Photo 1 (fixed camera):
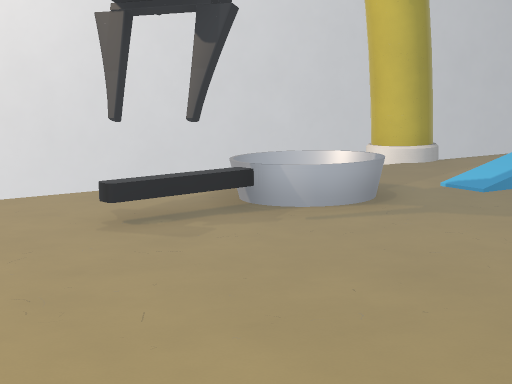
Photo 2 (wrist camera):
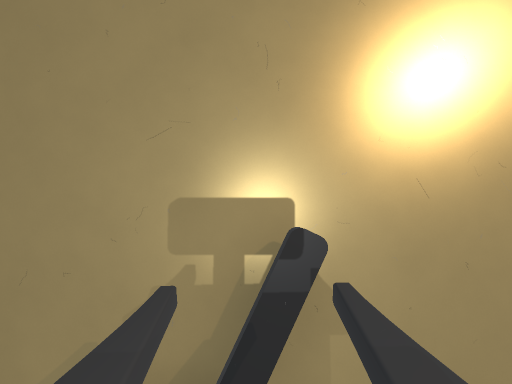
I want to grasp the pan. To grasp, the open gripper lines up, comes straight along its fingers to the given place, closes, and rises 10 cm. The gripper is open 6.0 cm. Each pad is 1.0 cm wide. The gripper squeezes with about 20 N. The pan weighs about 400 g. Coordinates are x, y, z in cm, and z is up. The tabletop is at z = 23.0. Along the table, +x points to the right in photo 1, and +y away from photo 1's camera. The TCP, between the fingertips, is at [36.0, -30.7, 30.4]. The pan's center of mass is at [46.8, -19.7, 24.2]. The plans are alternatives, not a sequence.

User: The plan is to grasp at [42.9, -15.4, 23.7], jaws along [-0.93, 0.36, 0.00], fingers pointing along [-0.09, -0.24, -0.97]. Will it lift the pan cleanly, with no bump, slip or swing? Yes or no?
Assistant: No

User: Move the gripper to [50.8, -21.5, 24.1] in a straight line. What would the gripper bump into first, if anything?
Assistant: The pan

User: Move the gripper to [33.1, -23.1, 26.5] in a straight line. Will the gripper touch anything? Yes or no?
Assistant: No

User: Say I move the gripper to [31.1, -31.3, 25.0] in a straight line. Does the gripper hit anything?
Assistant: No.

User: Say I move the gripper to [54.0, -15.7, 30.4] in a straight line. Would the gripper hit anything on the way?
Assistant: No.
